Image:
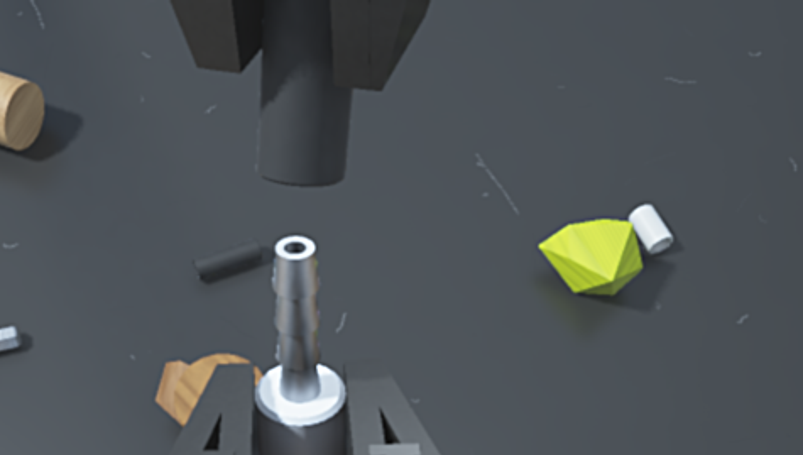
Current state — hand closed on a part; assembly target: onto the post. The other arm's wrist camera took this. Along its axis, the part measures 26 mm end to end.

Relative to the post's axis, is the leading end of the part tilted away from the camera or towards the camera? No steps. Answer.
Towards
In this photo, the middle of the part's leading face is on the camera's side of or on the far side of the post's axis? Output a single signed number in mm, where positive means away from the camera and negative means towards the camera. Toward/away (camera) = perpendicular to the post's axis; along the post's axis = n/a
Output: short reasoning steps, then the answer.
Leading end at [300, 175], post at [295, 247]
Gap along the axis ≈ 6.3 mm
Pushed straight on, it lands at [302, 229]
Its miss has a component of 18.2 px away from the camera
Scale that way ≈ 5.52 px/mm
Offset = 18.2 / 5.52 = 3.3 mm
=> +3.3
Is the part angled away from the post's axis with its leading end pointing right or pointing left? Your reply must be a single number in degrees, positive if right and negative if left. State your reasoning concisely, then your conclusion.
Leading end at [300, 175]
10 mm back along its center line: [307, 71]
If it were straight, that would be at [298, 80]
The difference has a component of 10.2 px right
At about 10.7 px/mm, that's 10.2 / 10.7 = 1.0 mm
Its rear end leans asin(1.0 / 10) = 6° that way, so its leading end points left
=> -6
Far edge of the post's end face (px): [294, 237]
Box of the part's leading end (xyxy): [256, 164, 345, 187]
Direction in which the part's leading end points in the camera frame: [-0.07, 0.89, 0.45]
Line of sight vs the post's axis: 56 degrees
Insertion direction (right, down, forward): [0.01, 0.73, 0.68]
